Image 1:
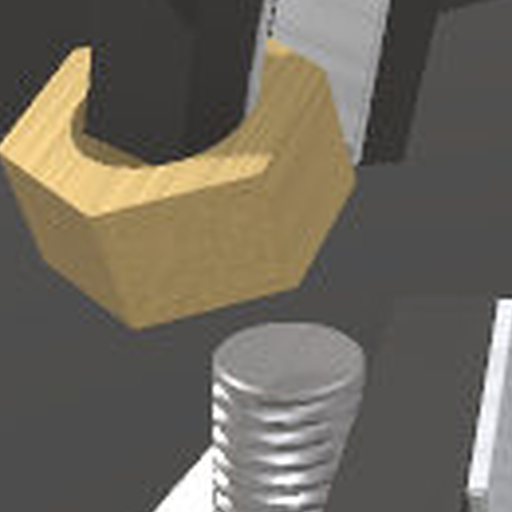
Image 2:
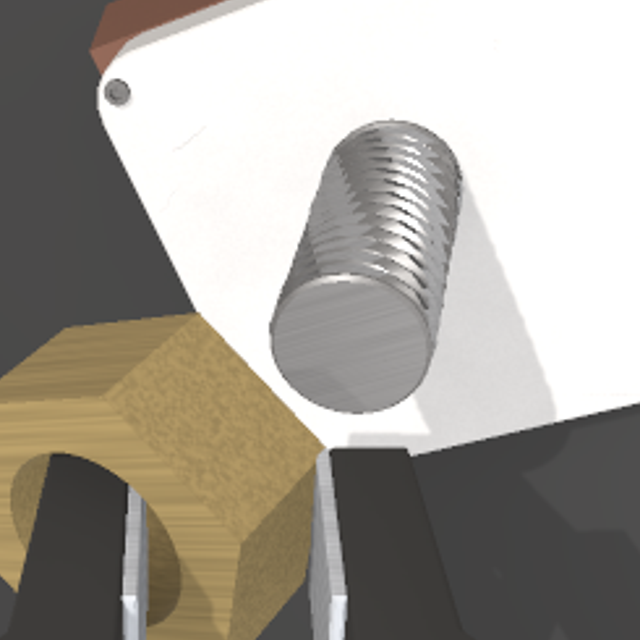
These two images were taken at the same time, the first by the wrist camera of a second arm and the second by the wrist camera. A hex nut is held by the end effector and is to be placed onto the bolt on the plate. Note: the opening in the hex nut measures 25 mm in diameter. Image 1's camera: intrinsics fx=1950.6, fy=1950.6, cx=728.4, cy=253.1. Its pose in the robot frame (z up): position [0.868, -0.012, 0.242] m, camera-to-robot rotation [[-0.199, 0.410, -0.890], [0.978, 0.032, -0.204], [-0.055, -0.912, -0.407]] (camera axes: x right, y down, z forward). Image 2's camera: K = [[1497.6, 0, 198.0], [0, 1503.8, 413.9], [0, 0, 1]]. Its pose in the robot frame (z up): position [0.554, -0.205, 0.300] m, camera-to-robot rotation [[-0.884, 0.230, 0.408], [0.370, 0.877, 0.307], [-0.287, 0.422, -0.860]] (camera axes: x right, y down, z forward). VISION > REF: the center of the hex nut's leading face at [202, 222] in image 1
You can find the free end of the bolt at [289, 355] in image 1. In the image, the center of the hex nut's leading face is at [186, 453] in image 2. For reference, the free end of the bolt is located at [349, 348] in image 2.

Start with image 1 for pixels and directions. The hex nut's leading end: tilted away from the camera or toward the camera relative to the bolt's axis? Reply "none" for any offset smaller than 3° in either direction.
Away
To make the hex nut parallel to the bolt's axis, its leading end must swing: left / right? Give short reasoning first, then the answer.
Leading end at [202, 222]
10 mm back along its center line: [183, 168]
If it were straight, that would be at [202, 157]
The difference has a component of 17.8 px left
At about 7.45 px/mm, that's 17.8 / 7.45 = 2.4 mm
Its back end leans asin(2.4 / 10) = 14° that way, so its leading end points right
=> Left
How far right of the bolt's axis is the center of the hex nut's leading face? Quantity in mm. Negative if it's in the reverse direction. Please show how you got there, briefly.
Leading end at [202, 222], bolt at [289, 355]
Gap along the axis ≈ 28.4 mm
Pushed straight on, it lands at [204, 395]
Its miss has a component of 84.7 px left
Scale that way ≈ 6.8 px/mm
Offset = 84.7 / 6.8 = 12.5 mm
=> -12.5
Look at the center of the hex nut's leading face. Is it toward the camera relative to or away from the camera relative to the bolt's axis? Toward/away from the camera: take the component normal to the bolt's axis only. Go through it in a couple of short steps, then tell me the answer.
Image 1: leading end at [202, 222], bolt at [289, 355]
Image 2: leading end at [186, 453], bolt at [349, 348]
Let g be the gap along the axis, d the offset away from image 1's camera, and s the offset to the right in image 1
s ≈ -12.5 mm
In image 1 it looks 18.9 mm out along the axis: 0.87 g + 0.49 d + 0.01 s = 18.9
In image 2 it looks 18.2 mm out along the axis: 0.54 g - 0.71 d + 0.44 s = 18.2
Solving: g = 28.5 mm, d = -11.7 mm
=> Toward
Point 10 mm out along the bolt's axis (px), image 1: [290, 298]
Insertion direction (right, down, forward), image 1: [-0.11, 0.89, 0.44]
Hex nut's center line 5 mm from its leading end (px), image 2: [164, 473]
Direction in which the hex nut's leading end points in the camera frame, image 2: [0.53, -0.50, 0.68]
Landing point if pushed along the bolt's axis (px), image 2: [231, 337]
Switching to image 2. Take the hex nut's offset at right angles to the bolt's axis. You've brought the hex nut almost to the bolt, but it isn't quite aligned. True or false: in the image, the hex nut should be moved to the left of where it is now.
False
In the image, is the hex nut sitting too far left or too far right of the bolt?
Left
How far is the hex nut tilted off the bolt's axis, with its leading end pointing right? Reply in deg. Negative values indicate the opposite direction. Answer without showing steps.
19
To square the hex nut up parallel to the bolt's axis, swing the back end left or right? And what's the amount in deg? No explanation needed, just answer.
Right, 19°
